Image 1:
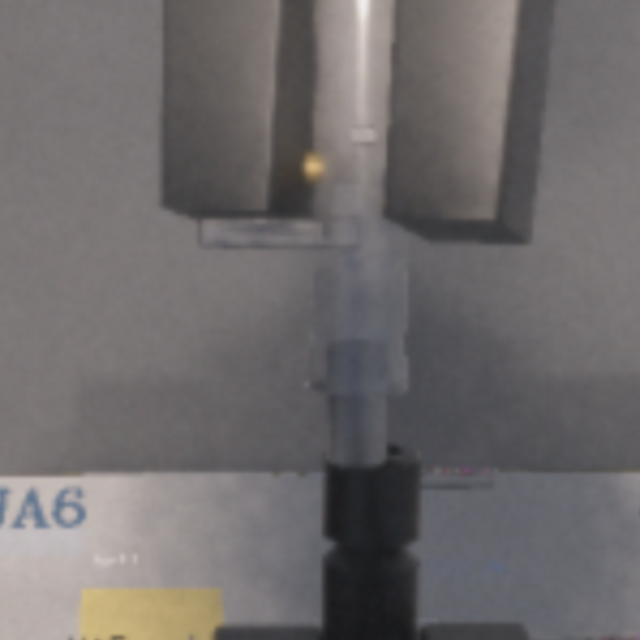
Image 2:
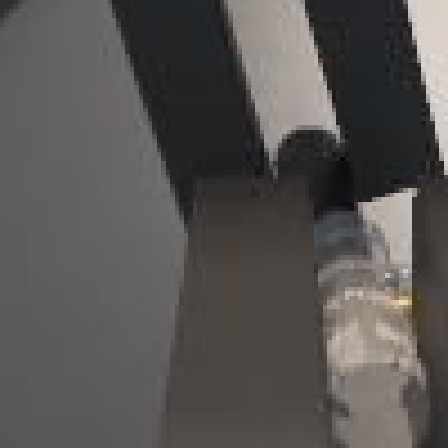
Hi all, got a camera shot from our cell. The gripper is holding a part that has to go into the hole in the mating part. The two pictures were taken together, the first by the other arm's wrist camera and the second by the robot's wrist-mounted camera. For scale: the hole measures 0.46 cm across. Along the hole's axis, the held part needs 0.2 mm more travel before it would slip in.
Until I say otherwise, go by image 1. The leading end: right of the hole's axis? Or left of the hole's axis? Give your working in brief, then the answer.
Leading end at (356, 459), hole at (372, 450)
Gap along the axis ≈ 0.2 mm
Pushed straight in, it lands at (356, 461)
Its miss has a component of 16.6 px left
Scale that way ≈ 13.91 px/mm
Offset = 16.6 / 13.91 = 1.2 mm
Final answer: left
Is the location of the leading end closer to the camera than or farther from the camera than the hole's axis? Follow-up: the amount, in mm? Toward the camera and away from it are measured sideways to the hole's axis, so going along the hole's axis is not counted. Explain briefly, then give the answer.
Image 1: leading end at (356, 459), hole at (372, 450)
Image 2: leading end at (339, 235), hole at (333, 284)
Let g be the gap along the axis, d the offset away from image 1's camera, and s the offset to the right in image 1
s ≈ -1.2 mm
In image 1 it looks -0.7 mm out along the axis: 0.98 g + 0.22 d = -0.7
In image 2 it looks -3.5 mm out along the axis: 0.33 g + 0.94 d + 0.01 s = -3.5
Solving: g = 0.1 mm, d = -3.8 mm
Final answer: 3.8 mm closer
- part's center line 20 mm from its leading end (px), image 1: (361, 178)
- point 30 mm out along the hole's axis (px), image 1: (380, 38)
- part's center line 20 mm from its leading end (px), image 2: (359, 328)
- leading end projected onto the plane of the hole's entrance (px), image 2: (339, 235)
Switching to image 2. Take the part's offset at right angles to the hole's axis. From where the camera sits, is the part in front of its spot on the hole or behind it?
in front
